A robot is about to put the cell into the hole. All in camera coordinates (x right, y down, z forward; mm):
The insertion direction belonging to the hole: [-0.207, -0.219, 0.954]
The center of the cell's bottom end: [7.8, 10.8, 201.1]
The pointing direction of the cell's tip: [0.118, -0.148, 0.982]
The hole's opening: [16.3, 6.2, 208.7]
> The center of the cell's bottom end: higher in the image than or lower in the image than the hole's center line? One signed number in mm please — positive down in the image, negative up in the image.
2.8
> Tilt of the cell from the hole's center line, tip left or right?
Right
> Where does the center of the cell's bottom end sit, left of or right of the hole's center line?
Left
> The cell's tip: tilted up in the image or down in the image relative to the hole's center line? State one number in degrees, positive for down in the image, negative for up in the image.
4.3
